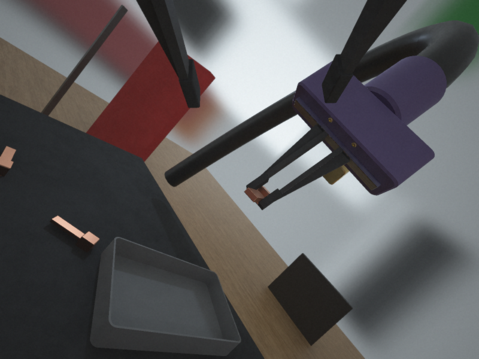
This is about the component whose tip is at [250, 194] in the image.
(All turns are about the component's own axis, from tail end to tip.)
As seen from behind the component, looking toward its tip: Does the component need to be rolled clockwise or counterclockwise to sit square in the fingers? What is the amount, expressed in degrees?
counterclockwise, 5 deg

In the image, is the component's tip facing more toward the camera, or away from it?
toward
